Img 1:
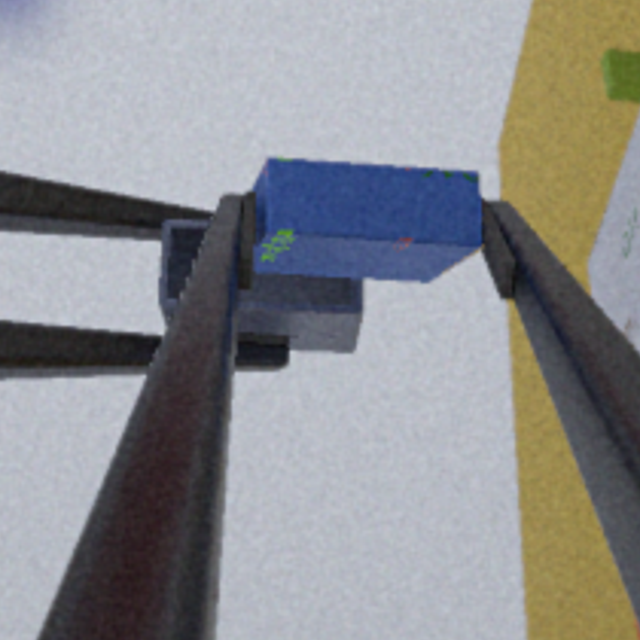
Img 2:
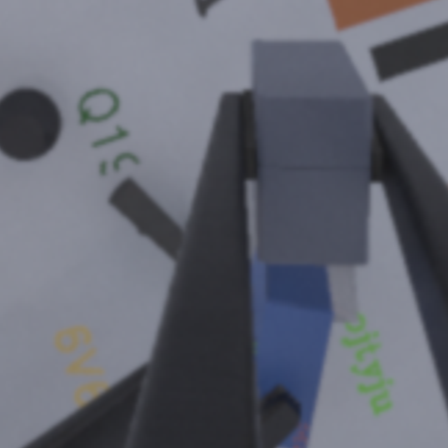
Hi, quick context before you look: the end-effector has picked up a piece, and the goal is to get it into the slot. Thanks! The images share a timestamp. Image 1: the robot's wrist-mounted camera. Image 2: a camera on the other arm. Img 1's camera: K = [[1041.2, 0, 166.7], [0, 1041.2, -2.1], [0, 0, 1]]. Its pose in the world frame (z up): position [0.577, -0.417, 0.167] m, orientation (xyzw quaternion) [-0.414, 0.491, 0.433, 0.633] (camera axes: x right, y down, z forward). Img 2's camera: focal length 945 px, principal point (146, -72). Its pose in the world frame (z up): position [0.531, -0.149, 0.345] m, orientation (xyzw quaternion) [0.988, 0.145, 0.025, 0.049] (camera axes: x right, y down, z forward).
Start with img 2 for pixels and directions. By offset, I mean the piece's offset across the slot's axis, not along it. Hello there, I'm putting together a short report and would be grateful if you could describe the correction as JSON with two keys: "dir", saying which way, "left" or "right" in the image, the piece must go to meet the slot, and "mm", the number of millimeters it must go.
{"dir": "right", "mm": 1.3}

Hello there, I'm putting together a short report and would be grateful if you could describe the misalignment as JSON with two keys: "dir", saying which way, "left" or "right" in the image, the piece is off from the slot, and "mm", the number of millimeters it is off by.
{"dir": "left", "mm": 1.3}

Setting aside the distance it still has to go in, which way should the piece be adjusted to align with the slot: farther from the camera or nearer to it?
Nearer

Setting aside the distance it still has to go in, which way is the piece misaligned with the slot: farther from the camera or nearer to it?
Farther

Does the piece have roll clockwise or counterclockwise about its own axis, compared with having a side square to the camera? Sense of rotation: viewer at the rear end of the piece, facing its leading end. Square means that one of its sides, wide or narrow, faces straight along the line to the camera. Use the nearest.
clockwise

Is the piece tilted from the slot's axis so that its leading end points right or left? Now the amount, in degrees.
8.7° right

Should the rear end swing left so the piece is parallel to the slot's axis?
no

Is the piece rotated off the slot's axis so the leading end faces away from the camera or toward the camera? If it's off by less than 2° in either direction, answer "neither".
toward

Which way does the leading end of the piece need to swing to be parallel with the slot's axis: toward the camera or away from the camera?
away

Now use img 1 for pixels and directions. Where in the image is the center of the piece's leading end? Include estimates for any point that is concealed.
(334, 244)

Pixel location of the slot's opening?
(260, 264)

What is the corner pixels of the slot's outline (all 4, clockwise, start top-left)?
(170, 226), (353, 231), (356, 305), (165, 298)

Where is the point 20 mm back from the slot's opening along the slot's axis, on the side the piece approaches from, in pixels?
(258, 227)

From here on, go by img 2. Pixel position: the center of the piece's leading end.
(295, 250)

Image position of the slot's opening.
(303, 215)

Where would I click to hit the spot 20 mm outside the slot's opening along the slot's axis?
(302, 320)

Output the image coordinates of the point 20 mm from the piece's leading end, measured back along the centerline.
(279, 335)

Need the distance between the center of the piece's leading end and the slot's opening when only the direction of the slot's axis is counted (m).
0.0130

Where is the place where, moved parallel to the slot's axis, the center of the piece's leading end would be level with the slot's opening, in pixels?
(296, 186)

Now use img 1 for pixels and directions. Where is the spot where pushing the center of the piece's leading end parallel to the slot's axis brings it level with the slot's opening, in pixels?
(331, 267)
